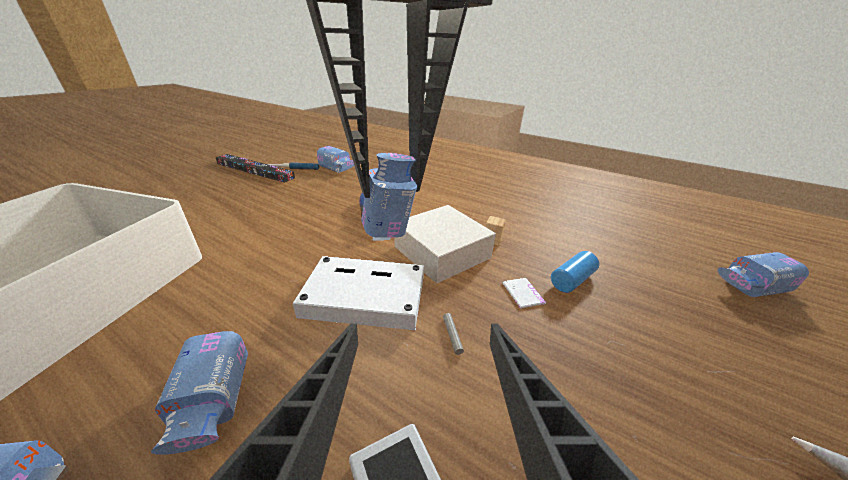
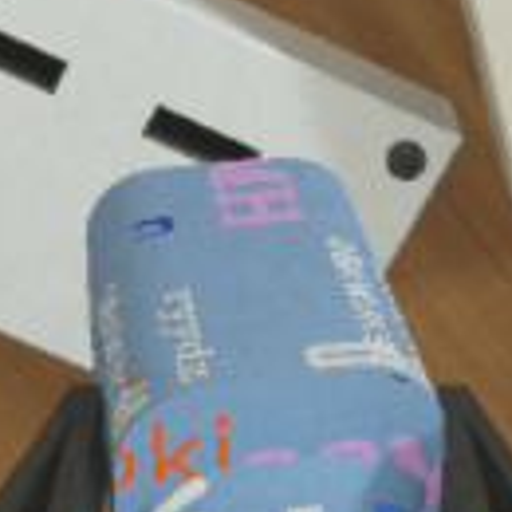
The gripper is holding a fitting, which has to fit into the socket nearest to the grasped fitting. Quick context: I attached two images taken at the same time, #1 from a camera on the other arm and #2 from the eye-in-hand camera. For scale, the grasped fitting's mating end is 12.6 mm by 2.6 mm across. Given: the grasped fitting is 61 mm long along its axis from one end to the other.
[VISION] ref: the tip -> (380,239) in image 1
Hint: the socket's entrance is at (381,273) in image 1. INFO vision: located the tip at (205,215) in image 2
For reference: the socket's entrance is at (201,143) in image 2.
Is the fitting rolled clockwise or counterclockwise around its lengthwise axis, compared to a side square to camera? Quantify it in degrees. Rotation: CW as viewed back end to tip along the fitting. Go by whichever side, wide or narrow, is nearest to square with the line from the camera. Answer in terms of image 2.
Clockwise, 12°

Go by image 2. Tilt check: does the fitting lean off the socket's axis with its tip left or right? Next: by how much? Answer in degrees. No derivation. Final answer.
Left, 11°

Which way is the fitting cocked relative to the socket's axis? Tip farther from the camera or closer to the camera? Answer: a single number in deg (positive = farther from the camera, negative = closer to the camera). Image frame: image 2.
-5

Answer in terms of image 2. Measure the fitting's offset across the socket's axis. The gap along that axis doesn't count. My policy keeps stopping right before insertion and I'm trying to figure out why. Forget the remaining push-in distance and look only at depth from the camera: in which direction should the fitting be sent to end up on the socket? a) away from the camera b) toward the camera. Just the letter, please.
a

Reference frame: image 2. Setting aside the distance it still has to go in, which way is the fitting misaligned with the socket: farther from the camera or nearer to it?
Nearer

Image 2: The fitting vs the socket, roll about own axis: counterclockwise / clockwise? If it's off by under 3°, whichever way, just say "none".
Counterclockwise

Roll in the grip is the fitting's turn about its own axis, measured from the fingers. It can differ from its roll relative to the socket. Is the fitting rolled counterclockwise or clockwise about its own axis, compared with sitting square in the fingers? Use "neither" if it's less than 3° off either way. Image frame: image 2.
neither

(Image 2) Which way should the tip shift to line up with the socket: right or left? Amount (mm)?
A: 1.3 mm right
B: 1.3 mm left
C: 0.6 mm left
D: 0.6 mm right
B
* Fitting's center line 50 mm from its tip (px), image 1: (393,173)
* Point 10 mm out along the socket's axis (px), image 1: (380,263)
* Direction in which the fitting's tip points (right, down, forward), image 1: [-0.23, 0.80, 0.56]
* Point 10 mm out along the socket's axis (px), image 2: (198,175)
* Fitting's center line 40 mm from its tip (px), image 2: (267,455)
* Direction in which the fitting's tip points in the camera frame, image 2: [-0.17, -0.38, 0.91]
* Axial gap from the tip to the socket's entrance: 28.1 mm
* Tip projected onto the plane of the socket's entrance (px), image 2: (214,119)
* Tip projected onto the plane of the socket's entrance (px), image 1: (382,270)
